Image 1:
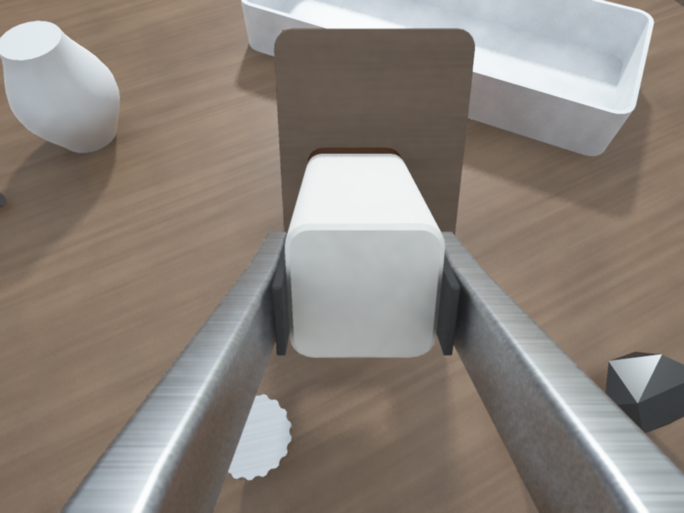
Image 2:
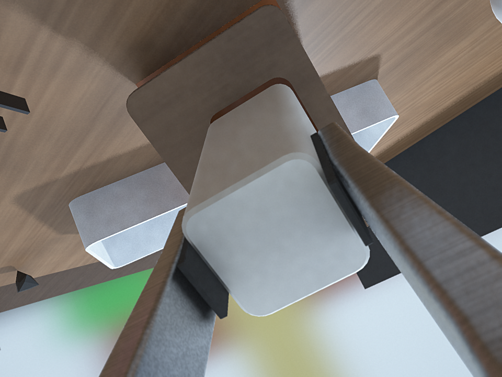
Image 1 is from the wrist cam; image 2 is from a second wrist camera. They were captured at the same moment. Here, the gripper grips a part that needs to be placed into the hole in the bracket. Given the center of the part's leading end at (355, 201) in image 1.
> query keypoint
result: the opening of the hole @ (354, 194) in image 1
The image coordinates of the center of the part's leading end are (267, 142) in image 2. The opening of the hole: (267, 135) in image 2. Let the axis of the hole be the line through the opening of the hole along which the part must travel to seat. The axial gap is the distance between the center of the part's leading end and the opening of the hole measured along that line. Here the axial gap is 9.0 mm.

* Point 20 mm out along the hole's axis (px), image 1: (355, 210)
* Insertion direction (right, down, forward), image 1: [0.00, -0.42, 0.91]
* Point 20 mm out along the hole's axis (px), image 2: (269, 152)
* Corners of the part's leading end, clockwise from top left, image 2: (206, 129), (283, 81), (327, 156), (253, 197)
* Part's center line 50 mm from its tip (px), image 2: (272, 197)
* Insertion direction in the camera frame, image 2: [0.00, -0.42, 0.91]
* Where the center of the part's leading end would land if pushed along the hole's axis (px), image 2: (266, 135)
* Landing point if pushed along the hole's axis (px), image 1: (354, 194)
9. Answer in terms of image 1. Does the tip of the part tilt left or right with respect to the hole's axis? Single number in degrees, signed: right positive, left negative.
0
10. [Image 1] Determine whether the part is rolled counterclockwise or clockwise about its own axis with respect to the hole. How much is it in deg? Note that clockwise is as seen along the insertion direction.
0°
